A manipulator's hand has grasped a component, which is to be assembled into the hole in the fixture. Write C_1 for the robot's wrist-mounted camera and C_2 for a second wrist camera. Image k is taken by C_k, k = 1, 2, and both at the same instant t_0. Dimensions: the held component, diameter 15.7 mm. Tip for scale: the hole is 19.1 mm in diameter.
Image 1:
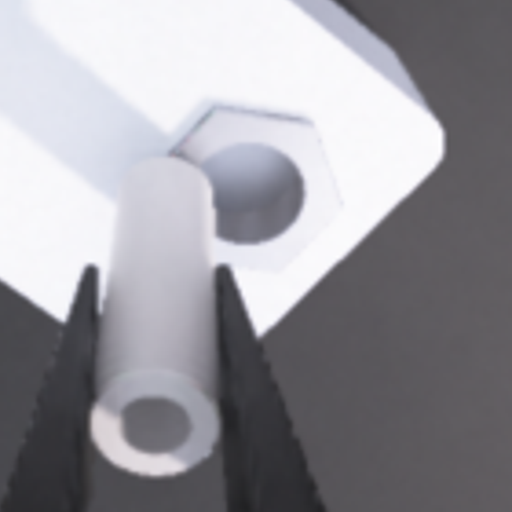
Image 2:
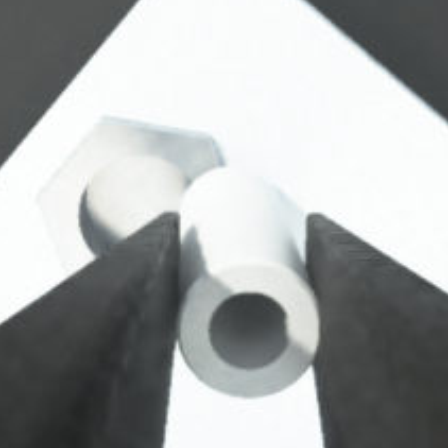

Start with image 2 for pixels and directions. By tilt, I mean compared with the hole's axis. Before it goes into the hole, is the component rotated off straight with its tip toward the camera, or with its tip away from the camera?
It's rotated with its tip away from the camera.
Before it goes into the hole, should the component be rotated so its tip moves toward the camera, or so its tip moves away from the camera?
It should be rotated so its tip moves toward the camera.
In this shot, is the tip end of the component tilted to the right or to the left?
It's tilted to the left.
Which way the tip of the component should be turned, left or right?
It should be turned to the right.
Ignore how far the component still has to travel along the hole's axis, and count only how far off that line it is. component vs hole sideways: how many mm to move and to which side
13.6 mm, left
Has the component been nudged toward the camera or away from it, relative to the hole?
Toward it
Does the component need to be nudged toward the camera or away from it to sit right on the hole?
Away from it
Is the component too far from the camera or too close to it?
Too close to the camera, by 1.9 mm.
